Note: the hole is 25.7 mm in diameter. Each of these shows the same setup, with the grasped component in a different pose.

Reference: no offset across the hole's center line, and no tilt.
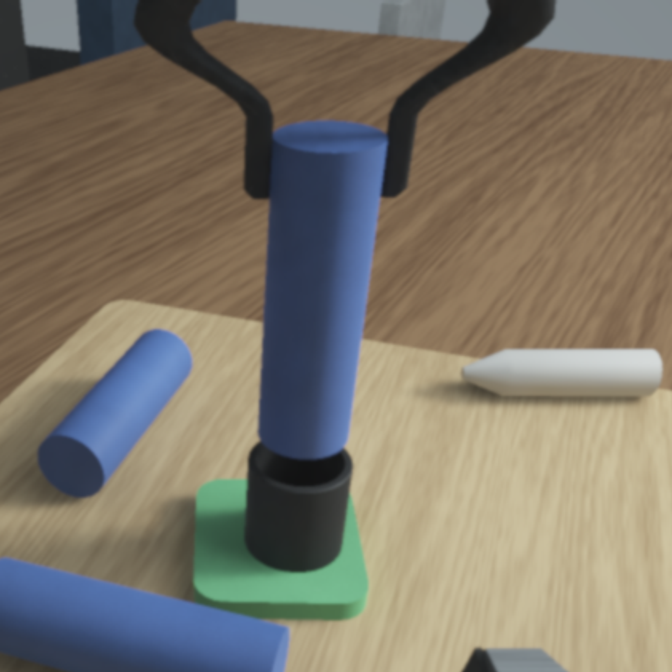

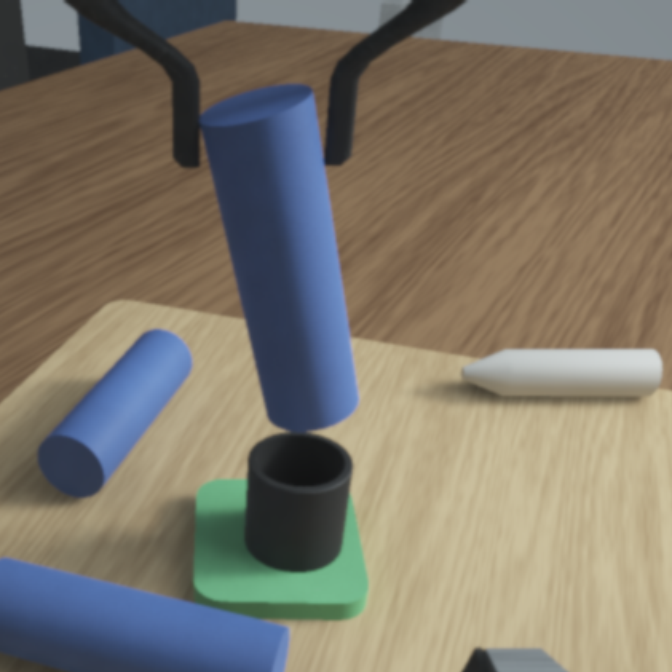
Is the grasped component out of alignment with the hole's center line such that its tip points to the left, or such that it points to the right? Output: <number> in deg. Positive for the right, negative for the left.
13
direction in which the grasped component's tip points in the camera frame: [0.26, 0.77, 0.58]

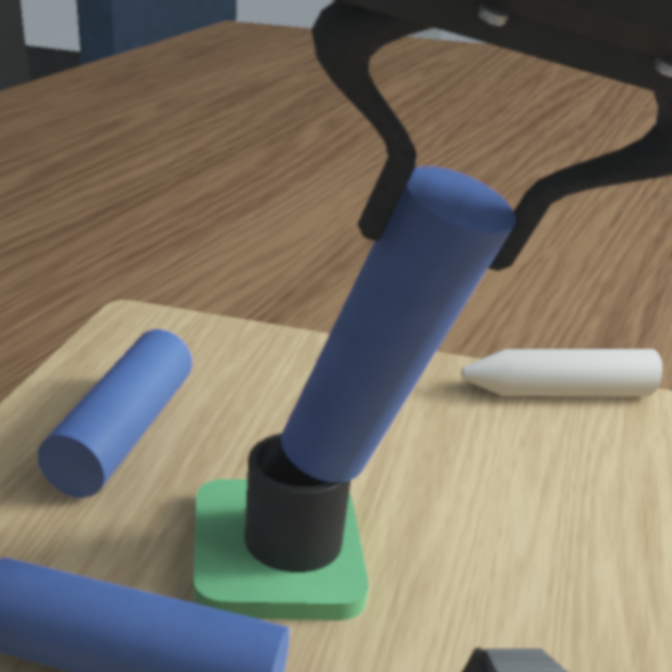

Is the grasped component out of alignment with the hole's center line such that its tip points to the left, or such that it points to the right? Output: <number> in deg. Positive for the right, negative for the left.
-17

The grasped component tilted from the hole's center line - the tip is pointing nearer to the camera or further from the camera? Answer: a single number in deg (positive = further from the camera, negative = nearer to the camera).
8
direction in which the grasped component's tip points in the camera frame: [-0.24, 0.65, 0.72]

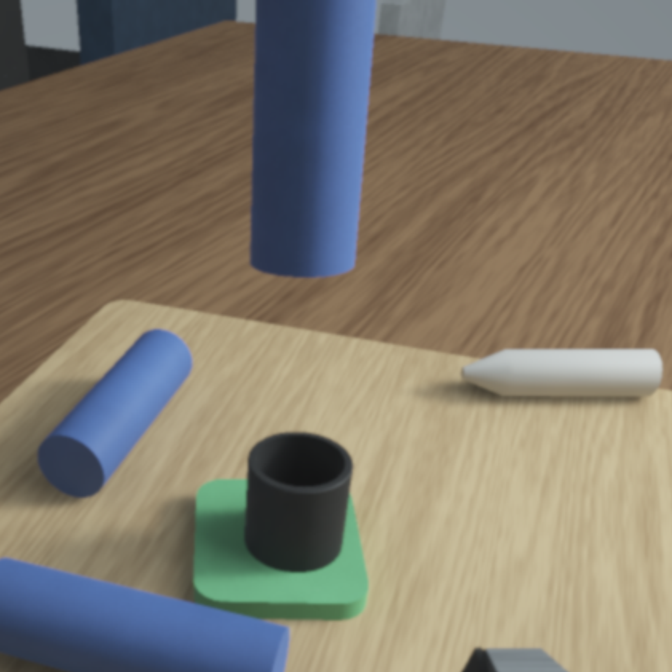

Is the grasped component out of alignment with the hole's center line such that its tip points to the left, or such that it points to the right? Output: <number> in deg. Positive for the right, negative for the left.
2

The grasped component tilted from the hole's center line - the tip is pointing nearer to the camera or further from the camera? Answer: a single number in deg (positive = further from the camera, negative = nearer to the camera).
-8
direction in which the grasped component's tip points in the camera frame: [0.03, 0.87, 0.49]

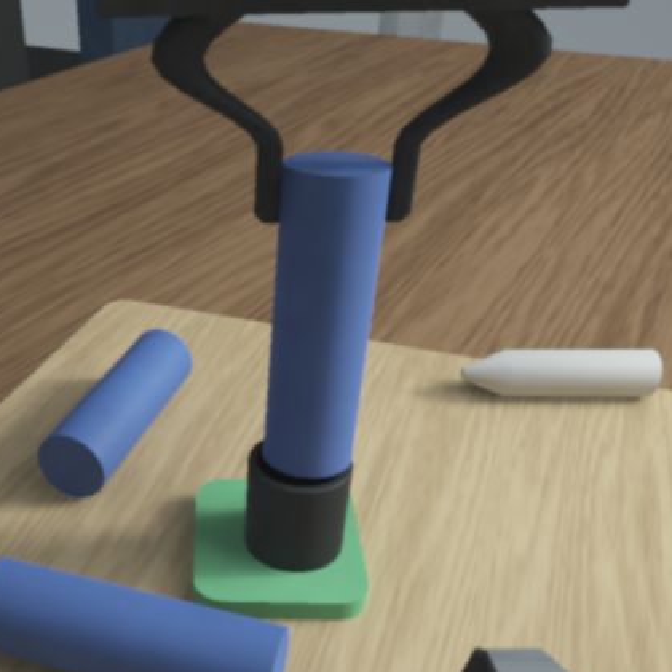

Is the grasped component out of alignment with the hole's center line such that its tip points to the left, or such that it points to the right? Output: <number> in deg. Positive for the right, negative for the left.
0

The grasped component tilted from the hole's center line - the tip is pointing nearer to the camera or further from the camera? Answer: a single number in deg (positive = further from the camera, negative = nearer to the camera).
-4
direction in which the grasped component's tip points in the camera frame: [0.00, 0.84, 0.54]

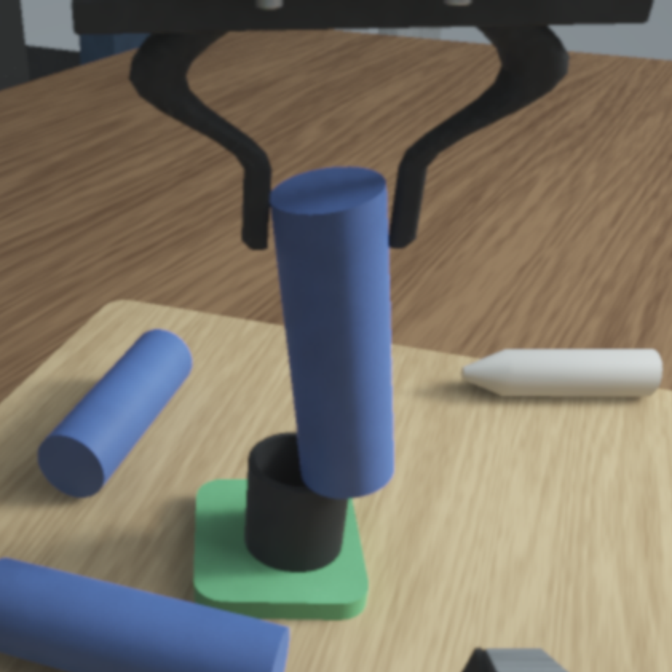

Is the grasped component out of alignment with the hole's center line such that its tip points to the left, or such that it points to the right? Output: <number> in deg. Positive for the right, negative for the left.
9

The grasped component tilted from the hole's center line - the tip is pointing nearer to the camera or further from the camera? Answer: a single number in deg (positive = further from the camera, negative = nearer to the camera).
4
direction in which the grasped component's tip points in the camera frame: [0.19, 0.76, 0.62]

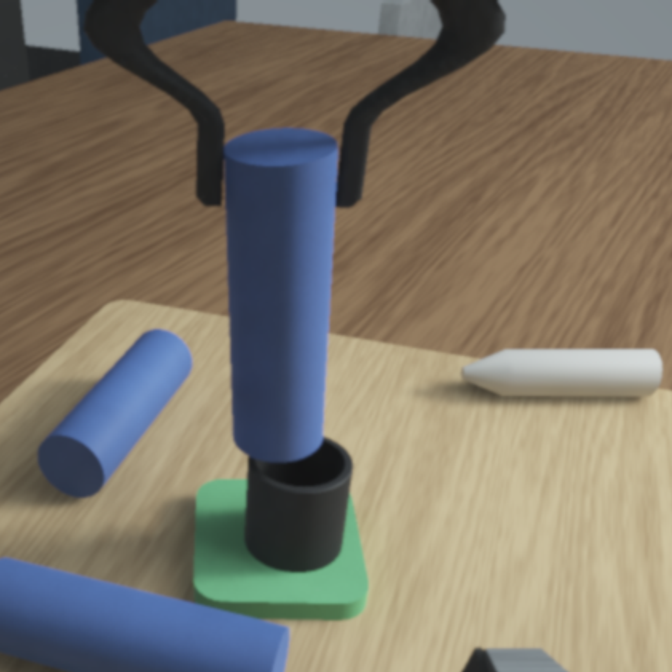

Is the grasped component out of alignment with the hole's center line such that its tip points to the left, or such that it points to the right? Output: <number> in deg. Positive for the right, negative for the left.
3

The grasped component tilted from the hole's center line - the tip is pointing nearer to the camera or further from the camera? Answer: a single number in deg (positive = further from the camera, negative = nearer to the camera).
2
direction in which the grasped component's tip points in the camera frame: [0.07, 0.77, 0.63]

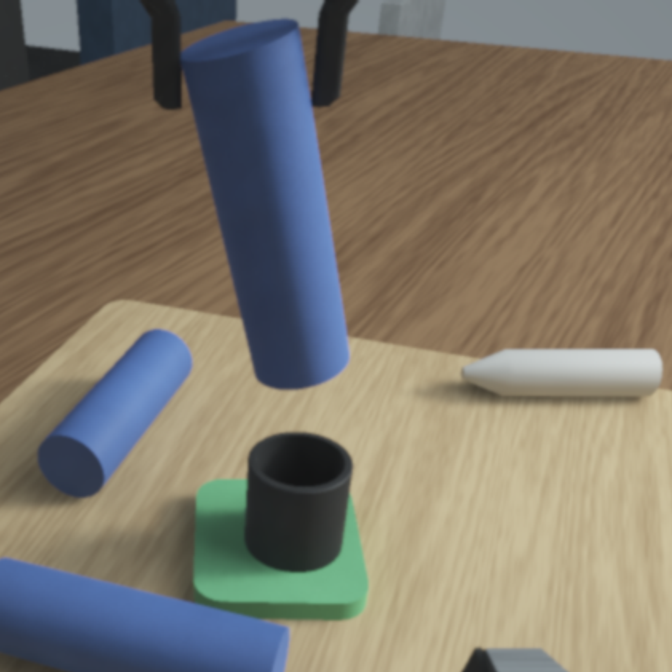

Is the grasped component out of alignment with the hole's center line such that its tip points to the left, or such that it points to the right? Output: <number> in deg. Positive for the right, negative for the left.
13

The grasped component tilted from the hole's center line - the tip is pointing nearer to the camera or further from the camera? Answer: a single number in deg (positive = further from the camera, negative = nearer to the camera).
3
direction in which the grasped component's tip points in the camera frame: [0.26, 0.76, 0.59]
